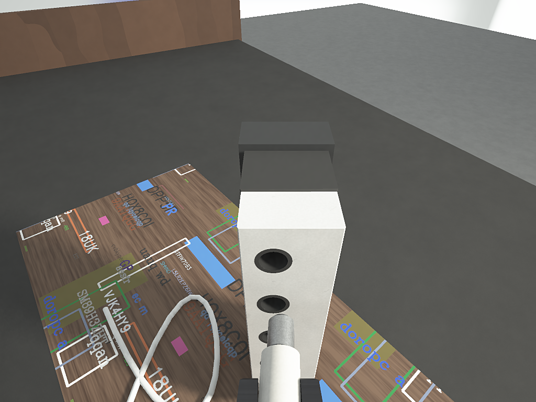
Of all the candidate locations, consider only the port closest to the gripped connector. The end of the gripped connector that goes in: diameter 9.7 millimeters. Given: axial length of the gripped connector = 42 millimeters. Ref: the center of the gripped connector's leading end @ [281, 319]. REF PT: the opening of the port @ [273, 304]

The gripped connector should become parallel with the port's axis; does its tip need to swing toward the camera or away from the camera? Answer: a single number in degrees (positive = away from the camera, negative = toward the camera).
-4.3
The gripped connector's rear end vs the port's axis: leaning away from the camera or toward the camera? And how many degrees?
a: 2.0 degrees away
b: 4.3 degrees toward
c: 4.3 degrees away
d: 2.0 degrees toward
b
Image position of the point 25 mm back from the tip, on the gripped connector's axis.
[279, 389]
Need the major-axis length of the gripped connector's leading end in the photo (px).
18 px
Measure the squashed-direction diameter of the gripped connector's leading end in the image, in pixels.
10 px
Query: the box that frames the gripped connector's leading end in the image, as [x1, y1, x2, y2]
[272, 313, 290, 324]
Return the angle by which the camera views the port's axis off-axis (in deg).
58.2 degrees
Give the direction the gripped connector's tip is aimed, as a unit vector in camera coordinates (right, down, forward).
[0.05, -0.58, 0.81]
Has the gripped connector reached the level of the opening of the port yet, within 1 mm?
No
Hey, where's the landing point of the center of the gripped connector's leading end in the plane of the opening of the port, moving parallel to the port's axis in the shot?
[281, 304]
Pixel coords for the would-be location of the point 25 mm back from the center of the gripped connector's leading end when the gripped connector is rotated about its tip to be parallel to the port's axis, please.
[283, 391]
